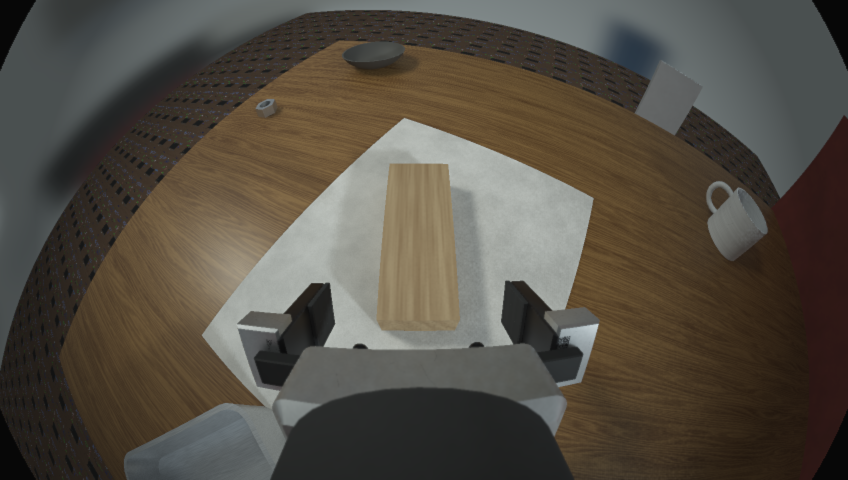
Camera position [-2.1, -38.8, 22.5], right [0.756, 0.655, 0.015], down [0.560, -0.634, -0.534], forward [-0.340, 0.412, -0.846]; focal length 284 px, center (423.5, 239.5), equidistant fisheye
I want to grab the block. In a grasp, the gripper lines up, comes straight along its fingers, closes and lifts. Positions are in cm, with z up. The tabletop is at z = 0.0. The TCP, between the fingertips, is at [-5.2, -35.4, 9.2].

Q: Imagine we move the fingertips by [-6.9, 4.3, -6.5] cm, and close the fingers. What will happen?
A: A finger hits the block on the way in.

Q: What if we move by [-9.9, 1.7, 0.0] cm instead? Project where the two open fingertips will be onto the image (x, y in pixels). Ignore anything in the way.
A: [267, 191] and [387, 185]

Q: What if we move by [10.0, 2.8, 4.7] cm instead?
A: [575, 382] and [714, 336]

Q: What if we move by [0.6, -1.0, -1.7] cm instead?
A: [335, 332] and [493, 330]

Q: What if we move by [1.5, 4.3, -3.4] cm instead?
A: [413, 289] and [541, 285]
